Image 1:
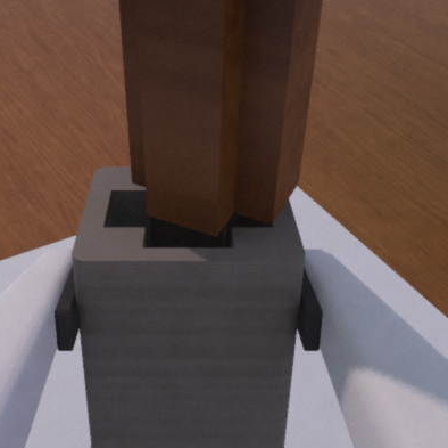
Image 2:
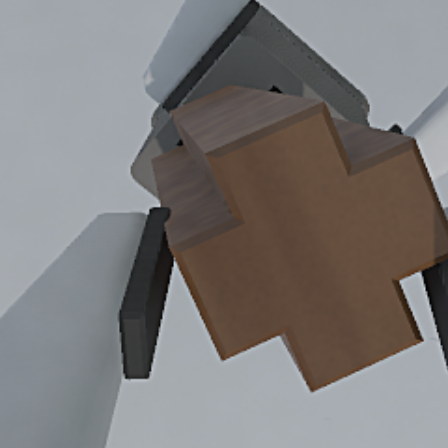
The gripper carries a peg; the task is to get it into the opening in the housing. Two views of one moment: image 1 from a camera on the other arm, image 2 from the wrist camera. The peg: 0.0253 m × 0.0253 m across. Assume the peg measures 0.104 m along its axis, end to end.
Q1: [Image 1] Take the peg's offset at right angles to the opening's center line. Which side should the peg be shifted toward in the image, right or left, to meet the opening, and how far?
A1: Left, 4.5 mm
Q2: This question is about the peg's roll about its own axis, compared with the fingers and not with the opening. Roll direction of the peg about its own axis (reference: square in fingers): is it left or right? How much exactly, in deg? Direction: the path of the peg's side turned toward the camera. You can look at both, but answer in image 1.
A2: Right, 22°
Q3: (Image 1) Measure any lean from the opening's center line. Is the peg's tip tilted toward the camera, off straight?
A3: No.
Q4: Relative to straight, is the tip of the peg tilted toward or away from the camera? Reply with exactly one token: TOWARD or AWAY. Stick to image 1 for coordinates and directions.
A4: AWAY
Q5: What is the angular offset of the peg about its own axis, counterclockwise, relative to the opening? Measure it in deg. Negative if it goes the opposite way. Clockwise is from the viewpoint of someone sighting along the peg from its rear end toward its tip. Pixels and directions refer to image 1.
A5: -27
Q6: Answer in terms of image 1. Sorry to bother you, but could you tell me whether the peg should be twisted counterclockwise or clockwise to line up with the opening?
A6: Counterclockwise
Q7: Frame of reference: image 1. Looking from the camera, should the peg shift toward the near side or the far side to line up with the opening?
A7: Near side
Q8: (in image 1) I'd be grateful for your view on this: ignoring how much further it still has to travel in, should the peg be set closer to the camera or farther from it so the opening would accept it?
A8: closer
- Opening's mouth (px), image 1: [188, 207]
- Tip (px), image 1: [214, 186]
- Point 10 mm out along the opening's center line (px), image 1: [188, 151]
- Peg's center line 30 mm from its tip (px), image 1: [220, 9]
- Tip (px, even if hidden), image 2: [227, 161]
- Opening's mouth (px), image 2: [255, 163]
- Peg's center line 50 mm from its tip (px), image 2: [256, 189]
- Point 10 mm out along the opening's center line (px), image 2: [253, 176]
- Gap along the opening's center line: 2.7 mm
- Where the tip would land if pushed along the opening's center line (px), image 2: [227, 158]
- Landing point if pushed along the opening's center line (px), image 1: [214, 201]
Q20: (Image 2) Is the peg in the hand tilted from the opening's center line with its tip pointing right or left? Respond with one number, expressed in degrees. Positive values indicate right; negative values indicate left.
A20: -8
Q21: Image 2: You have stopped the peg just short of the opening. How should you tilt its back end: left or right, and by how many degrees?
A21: Left, 8°
